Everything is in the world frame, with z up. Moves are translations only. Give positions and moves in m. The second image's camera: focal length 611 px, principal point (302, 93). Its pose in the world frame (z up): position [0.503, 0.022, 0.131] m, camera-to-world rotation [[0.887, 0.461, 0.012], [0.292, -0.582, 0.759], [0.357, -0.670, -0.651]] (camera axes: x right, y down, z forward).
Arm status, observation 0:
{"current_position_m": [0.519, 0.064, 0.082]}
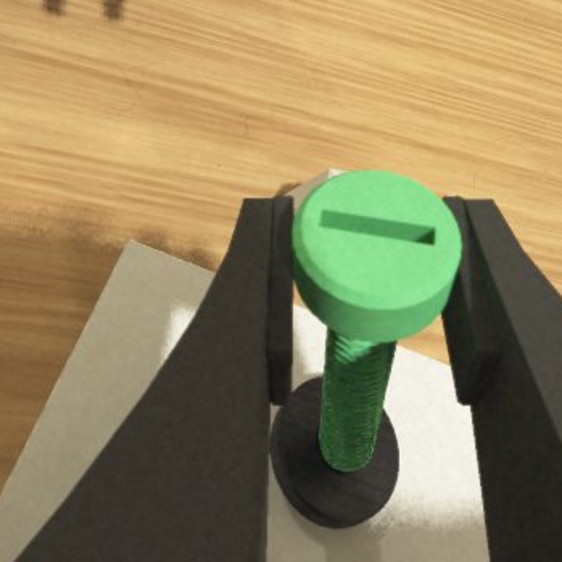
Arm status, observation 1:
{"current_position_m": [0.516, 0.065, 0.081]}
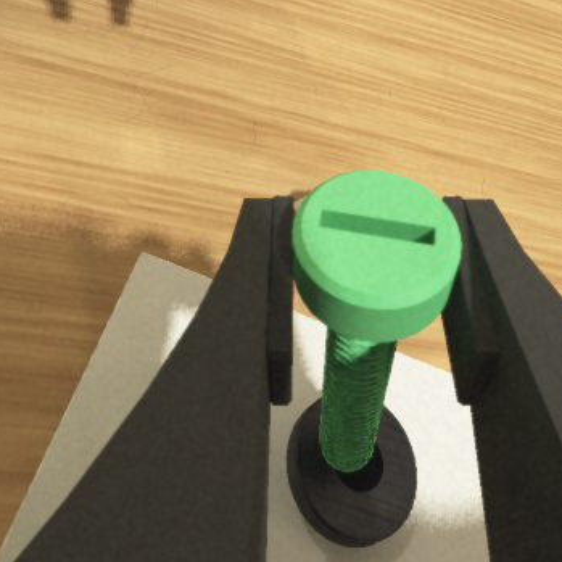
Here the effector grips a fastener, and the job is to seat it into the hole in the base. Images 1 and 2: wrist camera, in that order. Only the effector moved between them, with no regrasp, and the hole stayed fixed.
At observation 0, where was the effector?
[0.519, 0.064, 0.082]
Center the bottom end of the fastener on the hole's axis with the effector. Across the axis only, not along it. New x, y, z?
[0.520, 0.065, 0.081]
